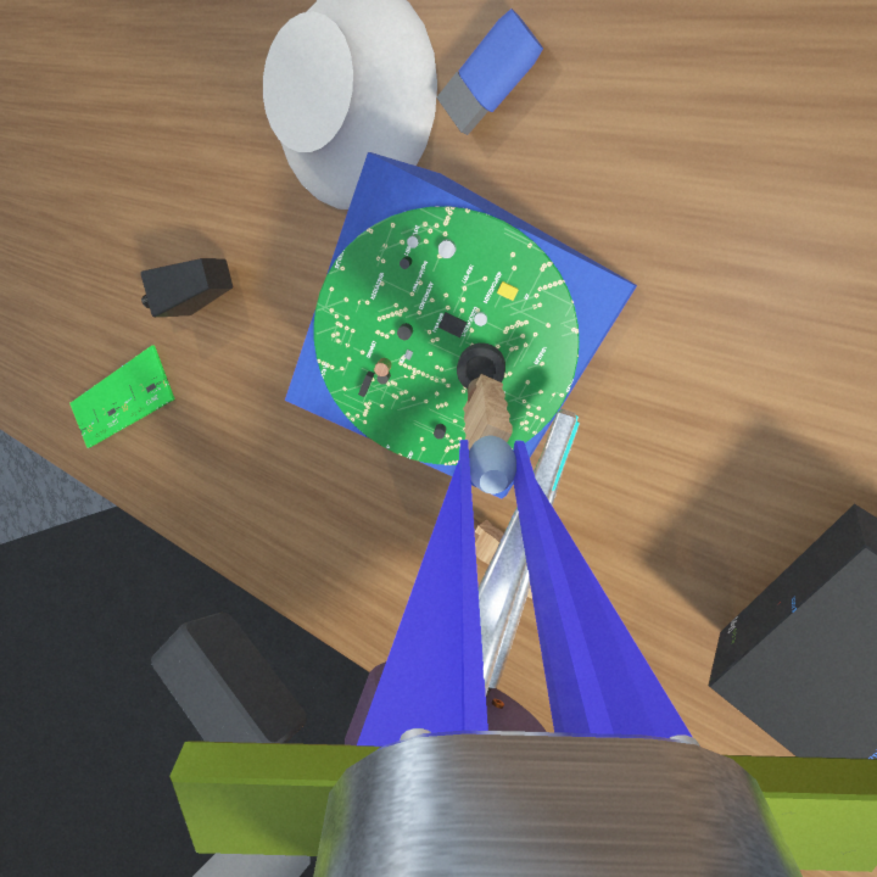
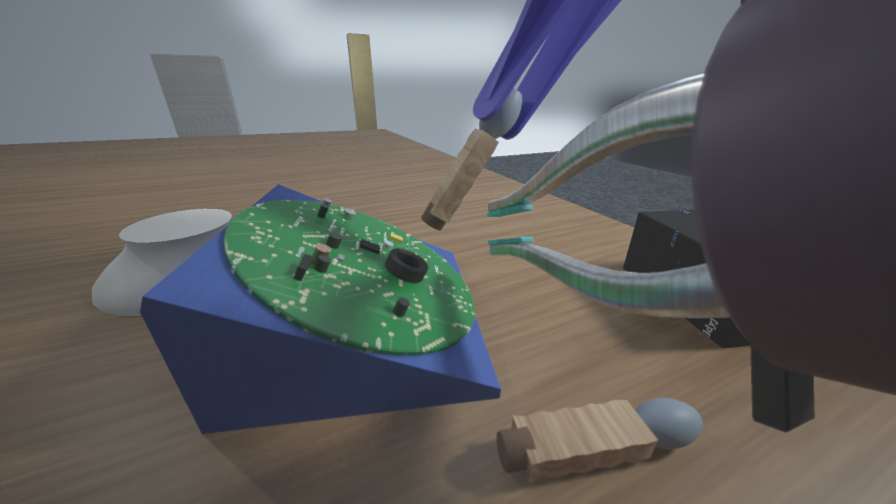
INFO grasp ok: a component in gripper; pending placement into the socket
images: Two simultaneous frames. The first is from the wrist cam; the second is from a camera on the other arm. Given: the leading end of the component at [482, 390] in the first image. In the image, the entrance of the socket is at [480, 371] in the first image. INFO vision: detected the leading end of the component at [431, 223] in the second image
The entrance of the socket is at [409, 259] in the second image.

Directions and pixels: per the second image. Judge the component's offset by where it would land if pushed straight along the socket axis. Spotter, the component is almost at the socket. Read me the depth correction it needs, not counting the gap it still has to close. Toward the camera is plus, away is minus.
+1.3 mm
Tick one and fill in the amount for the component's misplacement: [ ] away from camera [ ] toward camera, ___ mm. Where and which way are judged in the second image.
Away from camera, 1.3 mm
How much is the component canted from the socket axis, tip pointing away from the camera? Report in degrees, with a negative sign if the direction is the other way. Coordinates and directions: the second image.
-4
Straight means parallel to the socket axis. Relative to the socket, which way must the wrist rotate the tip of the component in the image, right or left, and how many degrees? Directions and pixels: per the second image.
Right, 5 degrees
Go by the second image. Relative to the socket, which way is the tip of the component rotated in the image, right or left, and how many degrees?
Left, 5 degrees
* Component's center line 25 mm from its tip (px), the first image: [485, 417]
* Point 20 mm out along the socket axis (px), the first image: [477, 389]
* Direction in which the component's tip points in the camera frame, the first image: [0.02, -0.46, 0.89]
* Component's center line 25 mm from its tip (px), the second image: [459, 179]
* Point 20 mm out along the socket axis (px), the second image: [426, 225]
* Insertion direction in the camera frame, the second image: [-0.45, 0.83, 0.34]
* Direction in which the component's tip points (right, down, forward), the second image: [-0.53, 0.81, 0.26]
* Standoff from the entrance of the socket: 21.1 mm
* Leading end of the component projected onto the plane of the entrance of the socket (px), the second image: [413, 259]
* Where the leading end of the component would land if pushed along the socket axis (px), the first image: [485, 371]
